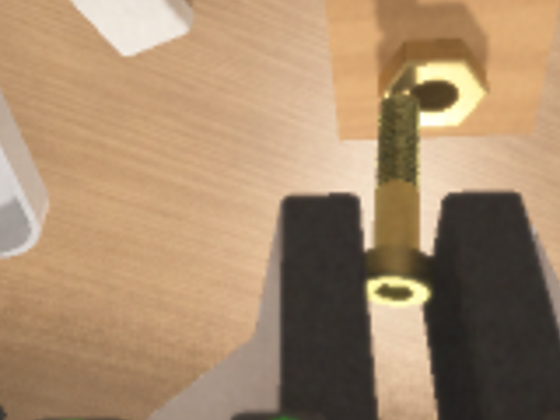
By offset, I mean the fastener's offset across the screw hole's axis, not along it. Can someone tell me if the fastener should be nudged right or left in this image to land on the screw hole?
It should be nudged right.
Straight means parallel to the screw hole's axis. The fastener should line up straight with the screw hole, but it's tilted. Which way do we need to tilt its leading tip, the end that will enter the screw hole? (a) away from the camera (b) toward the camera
a
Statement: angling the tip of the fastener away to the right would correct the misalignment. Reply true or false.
false
